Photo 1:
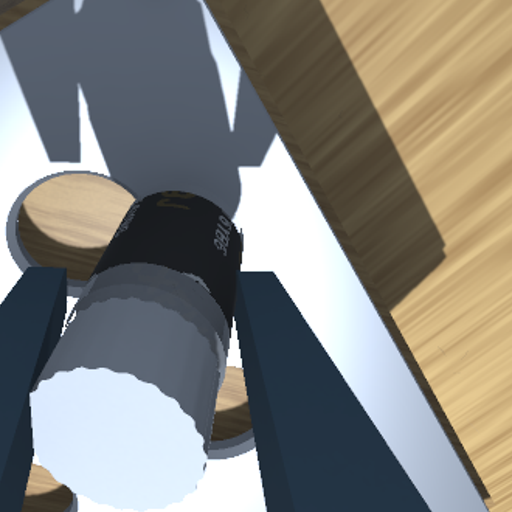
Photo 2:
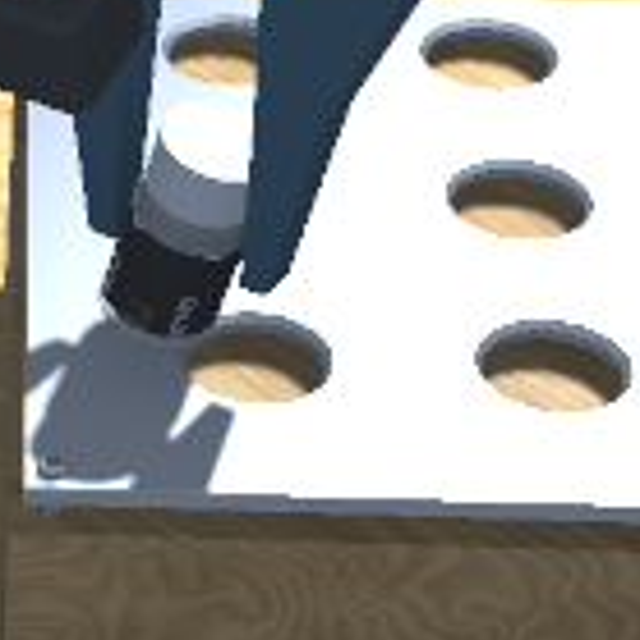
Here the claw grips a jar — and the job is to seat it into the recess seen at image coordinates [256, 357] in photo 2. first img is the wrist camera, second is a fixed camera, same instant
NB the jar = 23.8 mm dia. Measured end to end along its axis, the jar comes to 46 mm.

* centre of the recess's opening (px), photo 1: (80, 237)
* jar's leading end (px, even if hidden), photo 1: (184, 232)
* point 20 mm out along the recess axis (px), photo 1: (64, 302)
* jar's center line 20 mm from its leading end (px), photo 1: (161, 298)
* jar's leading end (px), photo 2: (154, 313)
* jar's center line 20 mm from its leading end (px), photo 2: (181, 241)
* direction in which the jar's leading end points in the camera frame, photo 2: [-0.15, 0.64, 0.75]
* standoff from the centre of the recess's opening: 4.5 mm
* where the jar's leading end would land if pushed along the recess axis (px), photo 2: (152, 331)
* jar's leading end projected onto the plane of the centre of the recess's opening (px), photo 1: (183, 220)
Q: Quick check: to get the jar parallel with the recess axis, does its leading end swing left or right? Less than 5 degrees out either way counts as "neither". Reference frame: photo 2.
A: right
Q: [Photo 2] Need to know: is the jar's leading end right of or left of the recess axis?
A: left
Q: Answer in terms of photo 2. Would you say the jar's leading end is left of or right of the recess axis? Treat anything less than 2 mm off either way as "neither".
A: left
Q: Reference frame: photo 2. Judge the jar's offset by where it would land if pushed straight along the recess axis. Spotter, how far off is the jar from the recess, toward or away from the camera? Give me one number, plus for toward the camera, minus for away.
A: -5.6 mm
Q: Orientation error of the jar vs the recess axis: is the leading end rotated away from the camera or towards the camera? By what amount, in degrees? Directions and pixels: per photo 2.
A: 6 degrees away
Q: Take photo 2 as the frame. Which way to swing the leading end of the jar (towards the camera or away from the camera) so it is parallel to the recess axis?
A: towards
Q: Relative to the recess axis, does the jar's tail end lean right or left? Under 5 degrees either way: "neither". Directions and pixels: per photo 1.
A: left
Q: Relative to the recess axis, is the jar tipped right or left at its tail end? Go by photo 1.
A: left
